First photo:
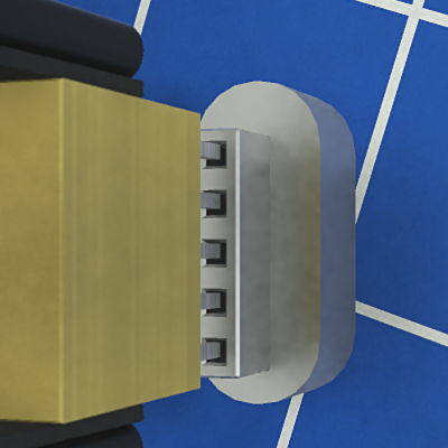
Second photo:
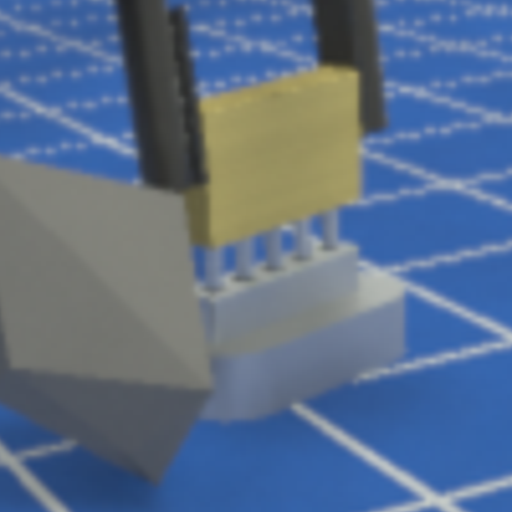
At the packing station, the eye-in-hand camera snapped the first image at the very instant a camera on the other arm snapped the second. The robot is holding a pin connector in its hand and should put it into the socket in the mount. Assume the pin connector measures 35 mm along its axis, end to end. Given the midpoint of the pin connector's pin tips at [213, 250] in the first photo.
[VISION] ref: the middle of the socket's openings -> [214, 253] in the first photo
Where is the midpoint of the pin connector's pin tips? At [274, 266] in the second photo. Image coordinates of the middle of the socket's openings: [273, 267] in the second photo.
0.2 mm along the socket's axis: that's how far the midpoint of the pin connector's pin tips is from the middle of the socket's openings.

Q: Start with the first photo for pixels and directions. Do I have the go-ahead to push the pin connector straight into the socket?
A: Yes. It's lined up and straight, so guide it straight in.
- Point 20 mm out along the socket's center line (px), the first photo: [122, 253]
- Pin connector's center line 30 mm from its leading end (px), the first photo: [61, 250]
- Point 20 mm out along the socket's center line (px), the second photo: [268, 166]
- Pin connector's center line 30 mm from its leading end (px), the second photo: [267, 113]
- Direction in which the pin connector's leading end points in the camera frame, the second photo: [0.07, 0.94, 0.35]
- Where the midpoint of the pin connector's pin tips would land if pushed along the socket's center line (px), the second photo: [274, 266]
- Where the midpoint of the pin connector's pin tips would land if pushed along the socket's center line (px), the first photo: [213, 250]
